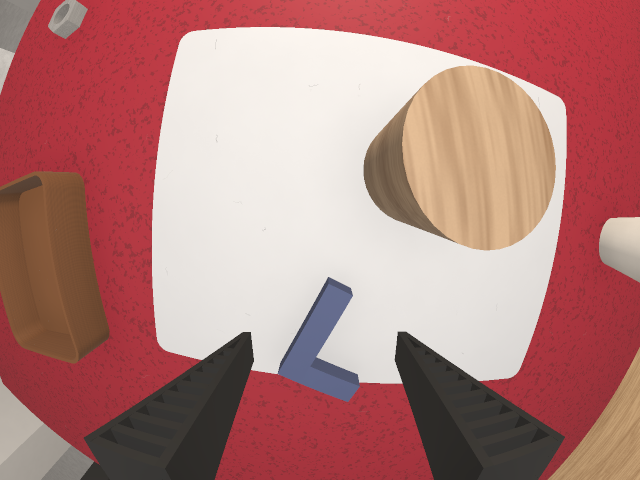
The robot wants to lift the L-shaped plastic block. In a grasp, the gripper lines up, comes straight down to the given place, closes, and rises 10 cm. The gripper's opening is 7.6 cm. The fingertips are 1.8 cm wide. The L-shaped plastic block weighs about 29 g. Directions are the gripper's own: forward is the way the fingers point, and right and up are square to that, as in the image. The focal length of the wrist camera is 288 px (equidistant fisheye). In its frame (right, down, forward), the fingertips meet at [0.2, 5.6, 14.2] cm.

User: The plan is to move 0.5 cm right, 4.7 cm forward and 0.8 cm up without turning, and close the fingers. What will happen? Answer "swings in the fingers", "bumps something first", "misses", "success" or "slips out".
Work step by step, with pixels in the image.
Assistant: Open fingertips: [274, 302] and [387, 301]
Their height above the table: 0.8 cm
Way in: clear.
The fingers overlap it by 0.8 cm from their tips.
Width at the pads: 2.8 cm
Once gripped, the pads press on it head-on.
Weight: about 29 g
Center of mass: [319, 349], 3.8 cm horizontally from the middle of where it's gripped
The pads can hold that.
Answer: success

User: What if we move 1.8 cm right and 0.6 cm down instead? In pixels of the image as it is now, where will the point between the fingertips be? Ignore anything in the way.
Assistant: [357, 358]

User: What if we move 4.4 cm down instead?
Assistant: [324, 409]
